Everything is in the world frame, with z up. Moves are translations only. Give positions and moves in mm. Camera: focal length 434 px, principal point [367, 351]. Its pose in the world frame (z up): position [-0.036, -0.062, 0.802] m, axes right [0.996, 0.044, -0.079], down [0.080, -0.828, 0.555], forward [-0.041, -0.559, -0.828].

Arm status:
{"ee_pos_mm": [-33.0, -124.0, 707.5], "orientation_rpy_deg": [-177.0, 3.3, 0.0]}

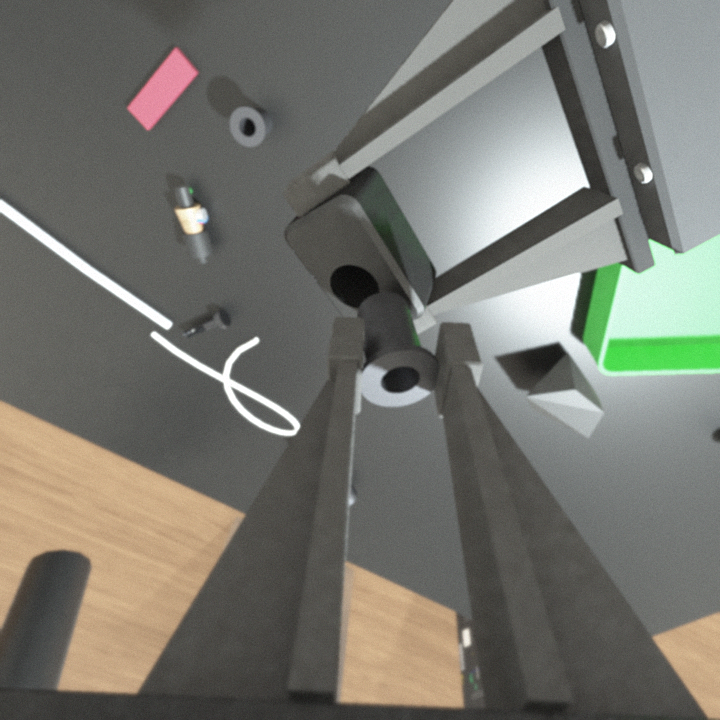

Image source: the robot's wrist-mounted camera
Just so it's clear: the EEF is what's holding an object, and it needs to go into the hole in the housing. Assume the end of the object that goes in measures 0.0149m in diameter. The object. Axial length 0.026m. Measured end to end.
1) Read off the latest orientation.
[-177.0, 3.3, 0.0]
